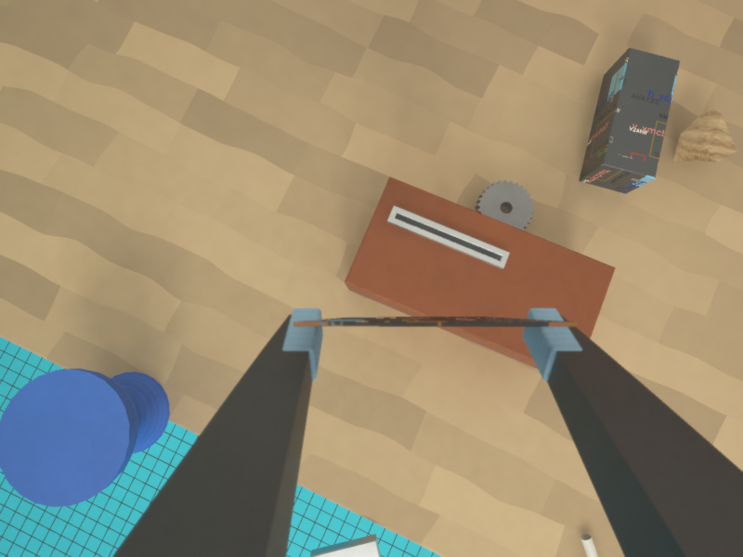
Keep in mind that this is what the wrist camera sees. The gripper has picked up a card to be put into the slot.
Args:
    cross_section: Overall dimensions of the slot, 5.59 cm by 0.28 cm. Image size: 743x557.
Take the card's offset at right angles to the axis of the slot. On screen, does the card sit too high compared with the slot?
No
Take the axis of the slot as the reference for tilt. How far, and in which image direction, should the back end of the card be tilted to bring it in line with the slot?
5° to the right
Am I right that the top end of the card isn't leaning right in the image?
Yes
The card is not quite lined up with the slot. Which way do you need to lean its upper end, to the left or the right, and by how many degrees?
To the right, 5°
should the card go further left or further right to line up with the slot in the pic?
further right
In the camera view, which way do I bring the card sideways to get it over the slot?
To the right
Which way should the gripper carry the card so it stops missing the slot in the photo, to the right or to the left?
It should carry it to the right.
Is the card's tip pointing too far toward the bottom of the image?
No
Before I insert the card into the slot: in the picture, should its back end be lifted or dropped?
Lifted
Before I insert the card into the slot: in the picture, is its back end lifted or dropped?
Dropped
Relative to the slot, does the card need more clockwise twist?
Yes.
